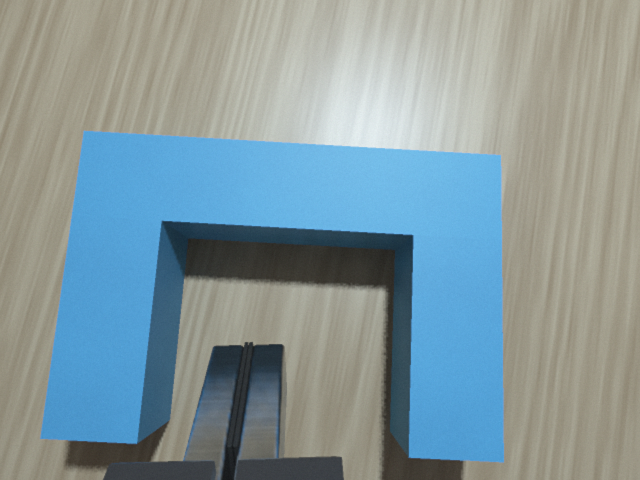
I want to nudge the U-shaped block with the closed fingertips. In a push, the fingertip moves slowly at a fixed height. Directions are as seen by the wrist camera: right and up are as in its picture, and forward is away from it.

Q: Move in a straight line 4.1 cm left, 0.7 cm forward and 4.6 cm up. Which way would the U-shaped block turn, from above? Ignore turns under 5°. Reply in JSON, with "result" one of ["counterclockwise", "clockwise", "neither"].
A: {"result": "clockwise"}

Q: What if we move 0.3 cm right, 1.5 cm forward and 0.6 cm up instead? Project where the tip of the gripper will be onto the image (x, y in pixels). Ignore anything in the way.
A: (271, 330)

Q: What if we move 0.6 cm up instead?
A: (251, 343)

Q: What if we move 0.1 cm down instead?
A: (251, 369)

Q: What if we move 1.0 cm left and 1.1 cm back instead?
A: (196, 379)
